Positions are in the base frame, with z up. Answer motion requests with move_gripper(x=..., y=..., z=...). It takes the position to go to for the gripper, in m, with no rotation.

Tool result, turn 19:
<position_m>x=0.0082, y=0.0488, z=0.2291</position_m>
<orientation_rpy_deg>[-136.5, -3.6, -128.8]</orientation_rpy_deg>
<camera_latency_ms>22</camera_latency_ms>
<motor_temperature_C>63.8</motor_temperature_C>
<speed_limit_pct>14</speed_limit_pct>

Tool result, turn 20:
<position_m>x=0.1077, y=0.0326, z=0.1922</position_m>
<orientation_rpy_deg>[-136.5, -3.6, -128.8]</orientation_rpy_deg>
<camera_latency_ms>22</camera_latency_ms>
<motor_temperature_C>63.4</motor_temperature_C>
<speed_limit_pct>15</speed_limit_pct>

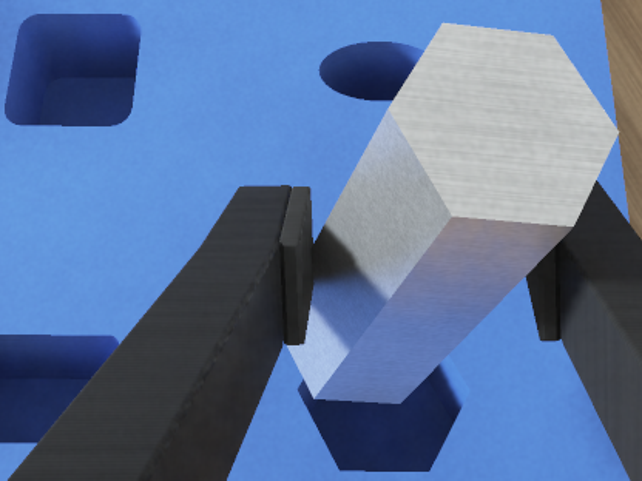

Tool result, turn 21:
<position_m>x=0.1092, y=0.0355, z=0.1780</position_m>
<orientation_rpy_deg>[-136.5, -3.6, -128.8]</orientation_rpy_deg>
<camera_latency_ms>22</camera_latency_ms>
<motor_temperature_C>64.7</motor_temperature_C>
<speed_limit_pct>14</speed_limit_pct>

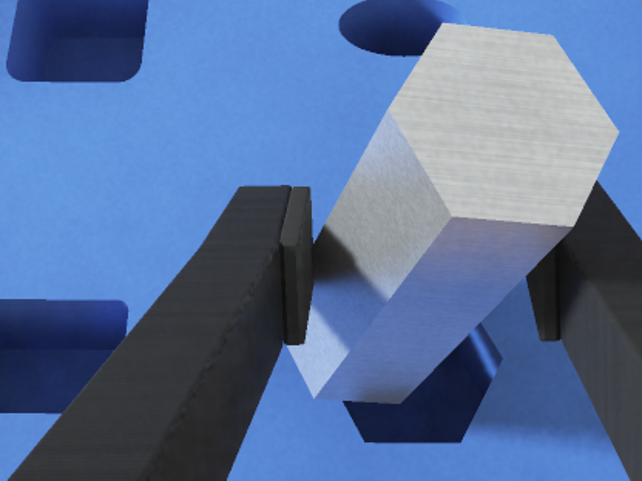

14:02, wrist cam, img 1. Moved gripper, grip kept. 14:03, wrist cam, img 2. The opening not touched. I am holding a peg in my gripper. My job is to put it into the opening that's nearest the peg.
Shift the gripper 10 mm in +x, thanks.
move_gripper(x=0.1192, y=0.0355, z=0.1780)
